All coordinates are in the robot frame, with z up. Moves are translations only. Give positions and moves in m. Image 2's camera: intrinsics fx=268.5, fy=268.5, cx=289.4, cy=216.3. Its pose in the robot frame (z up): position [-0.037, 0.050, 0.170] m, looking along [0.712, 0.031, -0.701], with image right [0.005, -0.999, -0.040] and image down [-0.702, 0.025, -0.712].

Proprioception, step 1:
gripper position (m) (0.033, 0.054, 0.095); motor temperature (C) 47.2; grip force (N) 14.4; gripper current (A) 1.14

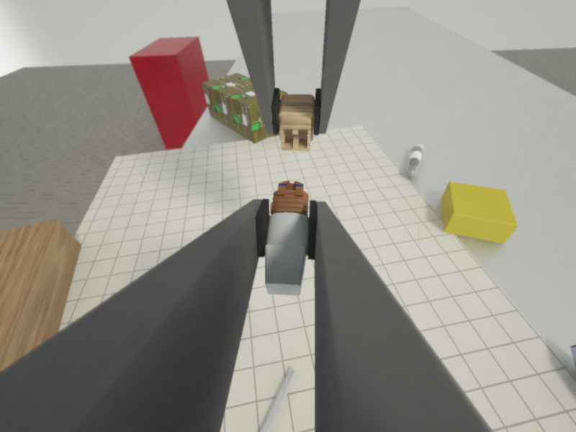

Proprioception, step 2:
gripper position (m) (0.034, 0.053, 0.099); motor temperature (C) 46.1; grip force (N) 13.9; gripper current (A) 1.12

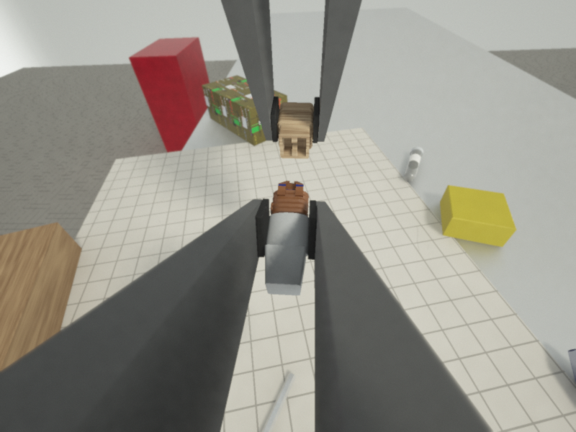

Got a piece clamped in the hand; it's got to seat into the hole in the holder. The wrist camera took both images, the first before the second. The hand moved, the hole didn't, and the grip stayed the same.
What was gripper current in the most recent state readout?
1.12 A

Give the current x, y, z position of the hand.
(0.034, 0.053, 0.099)

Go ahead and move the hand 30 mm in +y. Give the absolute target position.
(0.034, 0.083, 0.099)
